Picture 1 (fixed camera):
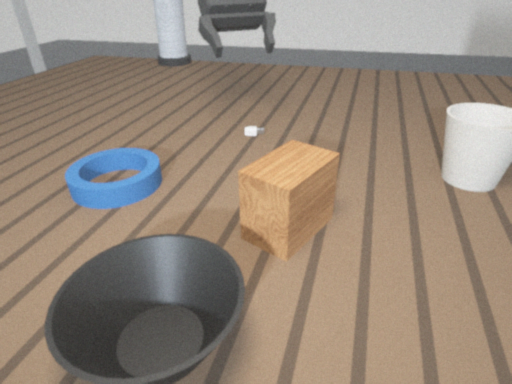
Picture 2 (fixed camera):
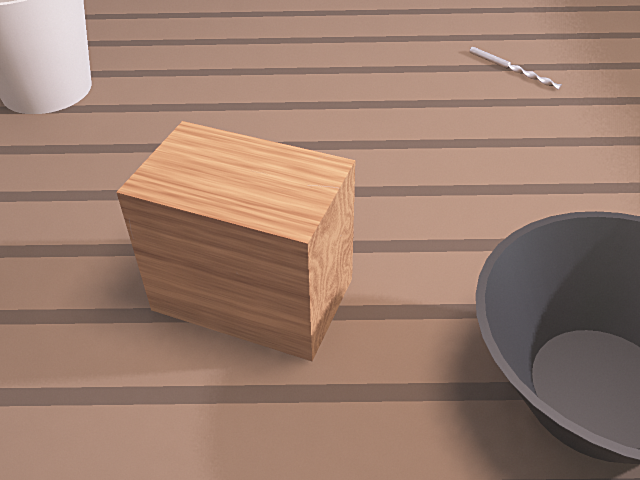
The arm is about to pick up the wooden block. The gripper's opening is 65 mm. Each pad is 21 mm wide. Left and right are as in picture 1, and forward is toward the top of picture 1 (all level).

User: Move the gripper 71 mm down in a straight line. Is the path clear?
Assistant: Yes
